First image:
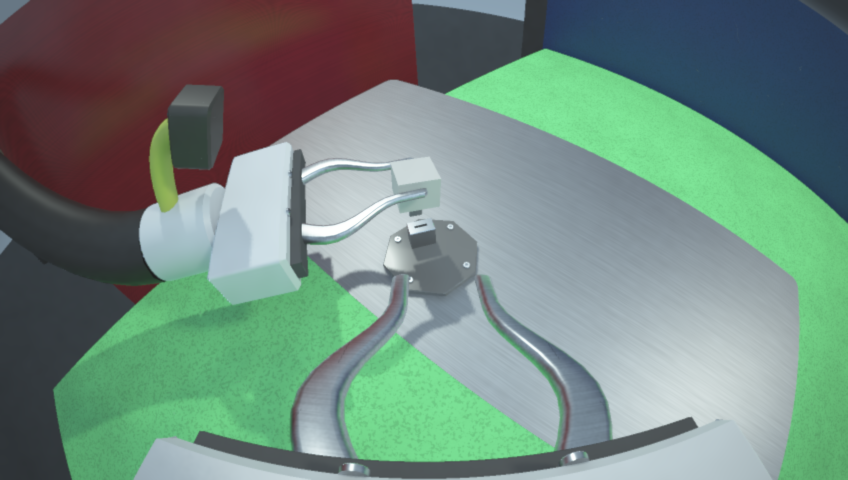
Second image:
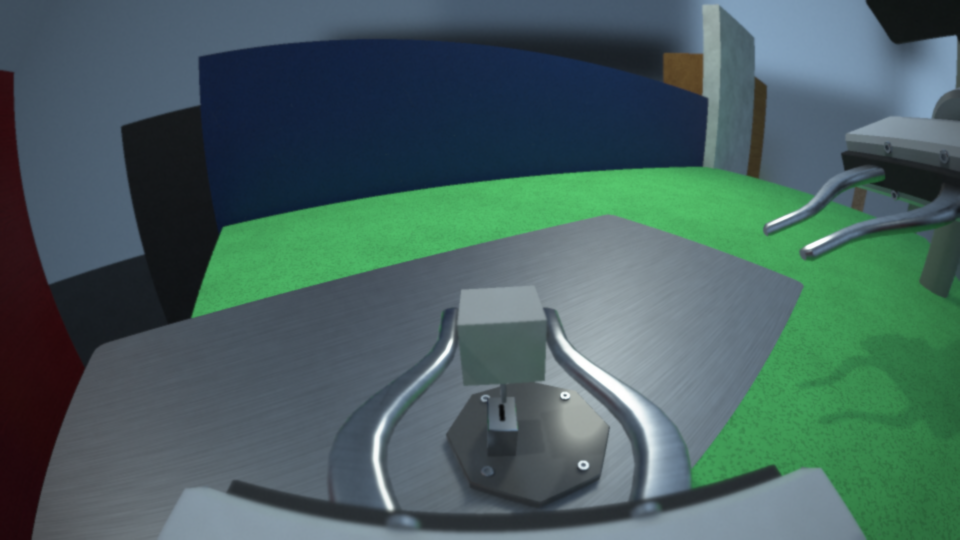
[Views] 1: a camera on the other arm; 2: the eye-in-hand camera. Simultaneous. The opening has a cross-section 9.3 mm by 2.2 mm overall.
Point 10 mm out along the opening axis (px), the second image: x=502, y=393
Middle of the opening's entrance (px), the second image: x=501, y=412

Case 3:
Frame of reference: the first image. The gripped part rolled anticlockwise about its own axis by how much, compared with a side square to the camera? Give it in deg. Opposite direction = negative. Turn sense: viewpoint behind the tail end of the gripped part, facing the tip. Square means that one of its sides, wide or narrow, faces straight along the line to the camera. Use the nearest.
+13.0
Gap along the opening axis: 11.8 mm
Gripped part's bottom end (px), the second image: x=503, y=395

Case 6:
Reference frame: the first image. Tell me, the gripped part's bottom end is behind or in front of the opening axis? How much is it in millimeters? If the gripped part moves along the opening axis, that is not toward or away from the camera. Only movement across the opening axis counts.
In front, 0.5 mm

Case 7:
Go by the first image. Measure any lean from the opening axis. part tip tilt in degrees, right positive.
-3.5

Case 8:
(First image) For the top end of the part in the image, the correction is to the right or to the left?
left
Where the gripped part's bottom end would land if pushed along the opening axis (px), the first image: x=416, y=226
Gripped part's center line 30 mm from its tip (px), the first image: x=414, y=178
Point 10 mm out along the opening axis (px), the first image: x=419, y=215
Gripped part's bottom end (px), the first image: x=415, y=215

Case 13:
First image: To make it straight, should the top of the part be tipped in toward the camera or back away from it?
It should be tipped 3.8 degrees in toward the camera.
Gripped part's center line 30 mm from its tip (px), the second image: x=500, y=321
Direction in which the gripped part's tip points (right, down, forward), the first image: [0.00, 0.69, 0.72]
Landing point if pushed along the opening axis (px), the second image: x=502, y=418
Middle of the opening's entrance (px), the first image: x=420, y=225

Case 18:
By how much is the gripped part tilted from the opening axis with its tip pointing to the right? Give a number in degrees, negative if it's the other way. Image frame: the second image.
+3.4
